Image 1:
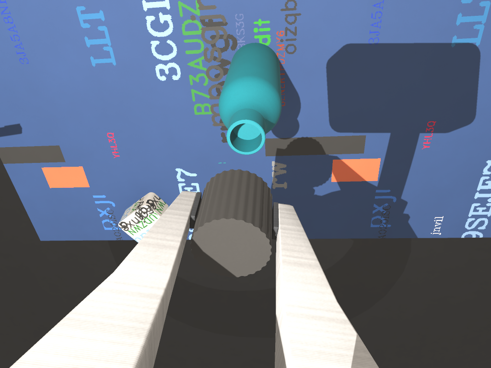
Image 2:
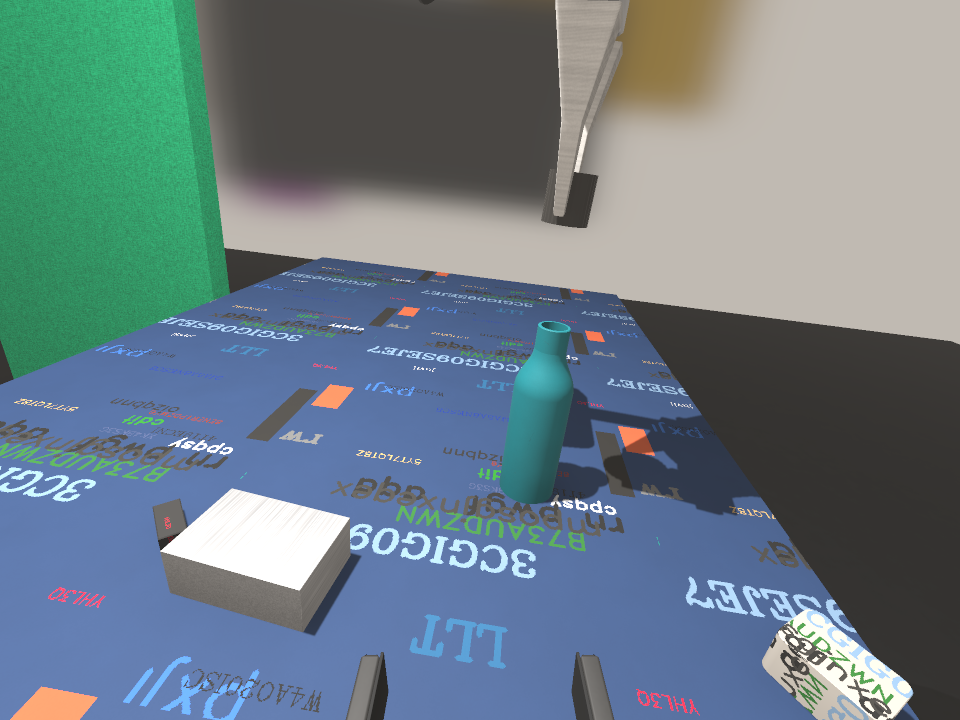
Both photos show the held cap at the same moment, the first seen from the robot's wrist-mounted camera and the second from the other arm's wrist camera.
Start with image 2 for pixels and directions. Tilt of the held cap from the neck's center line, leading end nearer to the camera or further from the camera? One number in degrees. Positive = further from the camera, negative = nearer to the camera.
0
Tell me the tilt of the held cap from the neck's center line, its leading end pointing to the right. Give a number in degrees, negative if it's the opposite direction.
-2
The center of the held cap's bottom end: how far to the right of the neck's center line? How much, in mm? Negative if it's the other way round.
-5.7
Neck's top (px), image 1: (245, 138)
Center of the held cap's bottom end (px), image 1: (237, 198)
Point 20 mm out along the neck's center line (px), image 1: (243, 154)
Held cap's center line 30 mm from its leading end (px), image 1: (230, 248)
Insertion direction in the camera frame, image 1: [0.07, -0.55, 0.83]
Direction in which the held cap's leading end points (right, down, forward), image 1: [0.07, -0.57, 0.82]
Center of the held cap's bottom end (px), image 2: (563, 223)
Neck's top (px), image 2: (554, 326)
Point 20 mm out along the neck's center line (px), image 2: (559, 298)
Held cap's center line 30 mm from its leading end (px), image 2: (573, 173)
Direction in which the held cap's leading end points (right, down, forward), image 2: [-0.13, 0.91, 0.40]
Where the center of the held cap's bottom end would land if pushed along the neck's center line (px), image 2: (546, 324)
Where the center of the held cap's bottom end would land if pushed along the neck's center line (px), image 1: (246, 129)
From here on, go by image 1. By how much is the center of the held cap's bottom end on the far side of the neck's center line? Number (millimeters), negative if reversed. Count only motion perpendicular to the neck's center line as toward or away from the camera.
-5.8
